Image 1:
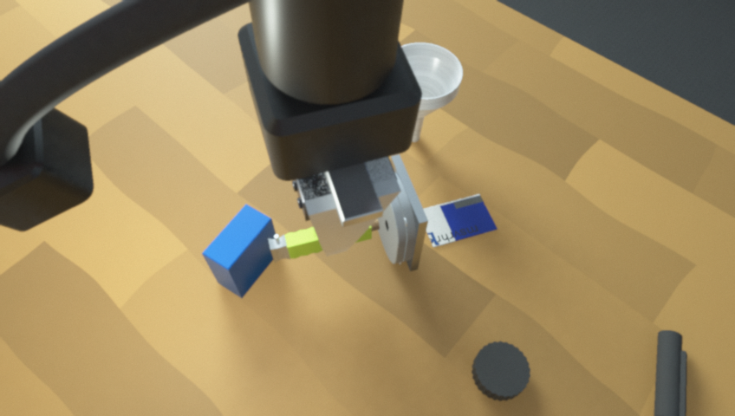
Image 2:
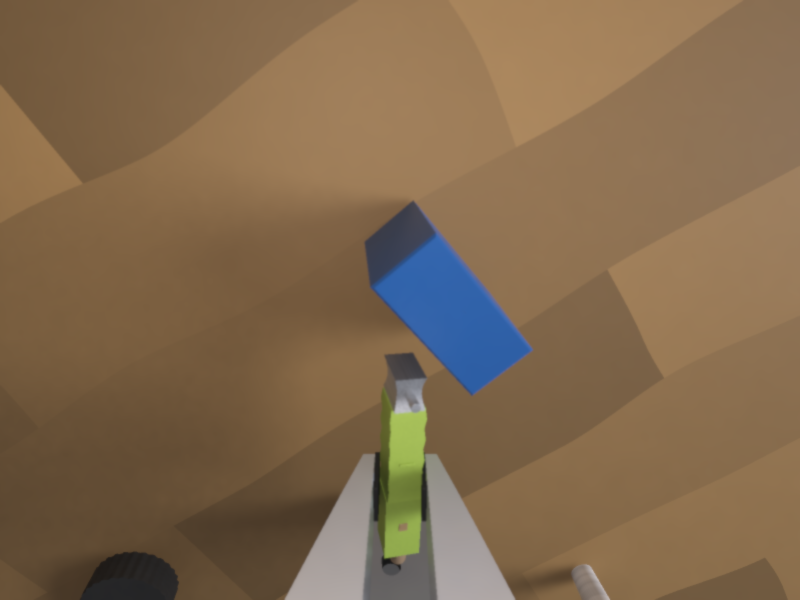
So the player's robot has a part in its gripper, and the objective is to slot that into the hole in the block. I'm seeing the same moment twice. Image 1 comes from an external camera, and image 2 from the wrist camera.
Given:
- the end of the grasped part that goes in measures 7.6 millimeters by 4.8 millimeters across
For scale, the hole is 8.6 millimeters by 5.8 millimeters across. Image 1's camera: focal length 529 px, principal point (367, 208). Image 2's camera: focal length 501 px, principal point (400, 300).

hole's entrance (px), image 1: (386, 225)
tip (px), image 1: (378, 224)
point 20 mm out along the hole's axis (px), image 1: (354, 234)
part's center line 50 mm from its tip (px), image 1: (296, 244)
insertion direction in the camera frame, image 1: [0.95, -0.25, 0.17]
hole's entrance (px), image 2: (391, 563)
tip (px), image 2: (396, 554)
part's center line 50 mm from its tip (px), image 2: (402, 414)
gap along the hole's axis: 4.9 mm
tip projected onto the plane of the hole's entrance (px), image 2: (396, 566)
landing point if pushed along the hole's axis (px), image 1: (386, 222)
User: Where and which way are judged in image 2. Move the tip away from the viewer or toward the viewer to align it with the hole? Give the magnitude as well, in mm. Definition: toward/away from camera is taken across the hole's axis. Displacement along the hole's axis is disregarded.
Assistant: away, 1.1 mm
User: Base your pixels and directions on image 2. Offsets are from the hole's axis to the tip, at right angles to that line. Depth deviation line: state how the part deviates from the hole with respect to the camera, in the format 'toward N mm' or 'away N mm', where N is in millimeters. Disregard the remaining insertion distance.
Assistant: toward 1.1 mm
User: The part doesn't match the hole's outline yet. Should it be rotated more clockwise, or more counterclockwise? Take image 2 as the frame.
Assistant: It should be rotated more clockwise.
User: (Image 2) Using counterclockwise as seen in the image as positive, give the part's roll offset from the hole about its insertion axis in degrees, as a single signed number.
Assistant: 7.2
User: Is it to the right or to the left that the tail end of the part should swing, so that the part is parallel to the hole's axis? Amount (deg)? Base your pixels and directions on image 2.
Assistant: left, 1.3°
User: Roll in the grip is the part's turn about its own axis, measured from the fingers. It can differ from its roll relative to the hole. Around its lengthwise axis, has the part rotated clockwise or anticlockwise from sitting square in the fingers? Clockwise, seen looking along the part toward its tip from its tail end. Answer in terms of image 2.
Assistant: anticlockwise
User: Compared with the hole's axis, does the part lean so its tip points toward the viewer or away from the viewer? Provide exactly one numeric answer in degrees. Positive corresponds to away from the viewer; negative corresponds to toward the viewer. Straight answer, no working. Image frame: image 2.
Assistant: -1.0
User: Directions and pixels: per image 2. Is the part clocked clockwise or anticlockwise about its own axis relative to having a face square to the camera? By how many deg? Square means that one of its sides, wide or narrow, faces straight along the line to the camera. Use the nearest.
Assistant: anticlockwise, 14.5°
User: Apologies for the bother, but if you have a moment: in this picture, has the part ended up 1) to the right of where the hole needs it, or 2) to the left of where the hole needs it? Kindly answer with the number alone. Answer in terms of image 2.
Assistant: 1
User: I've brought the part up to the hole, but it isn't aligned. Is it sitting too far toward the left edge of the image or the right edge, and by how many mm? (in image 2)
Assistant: The right edge, 1.8 mm
